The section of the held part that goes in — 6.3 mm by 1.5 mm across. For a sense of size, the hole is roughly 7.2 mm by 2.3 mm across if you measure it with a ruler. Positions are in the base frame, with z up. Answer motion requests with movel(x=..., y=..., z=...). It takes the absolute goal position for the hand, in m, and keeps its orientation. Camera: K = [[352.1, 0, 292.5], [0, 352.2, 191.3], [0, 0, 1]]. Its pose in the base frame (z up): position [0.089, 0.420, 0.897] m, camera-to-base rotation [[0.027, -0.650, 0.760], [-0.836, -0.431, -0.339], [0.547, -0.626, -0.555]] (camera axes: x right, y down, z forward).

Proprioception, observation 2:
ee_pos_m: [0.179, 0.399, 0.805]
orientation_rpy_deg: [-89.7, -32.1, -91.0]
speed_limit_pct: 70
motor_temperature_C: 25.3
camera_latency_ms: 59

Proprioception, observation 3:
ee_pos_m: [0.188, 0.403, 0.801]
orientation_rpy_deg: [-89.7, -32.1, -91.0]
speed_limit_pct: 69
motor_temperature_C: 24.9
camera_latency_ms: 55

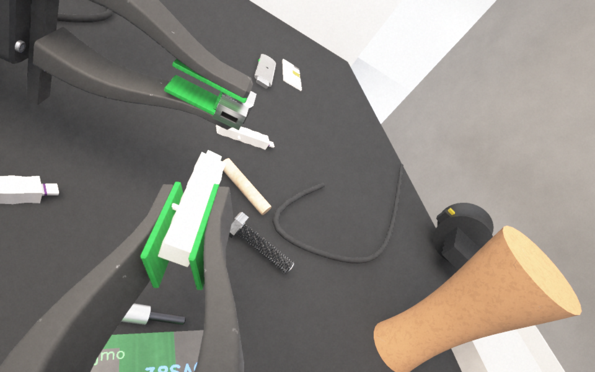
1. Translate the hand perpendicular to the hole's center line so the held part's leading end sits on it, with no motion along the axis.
movel(x=0.188, y=0.404, z=0.810)
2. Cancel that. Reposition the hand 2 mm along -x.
movel(x=0.186, y=0.403, z=0.801)
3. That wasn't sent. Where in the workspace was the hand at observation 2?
[0.179, 0.399, 0.805]
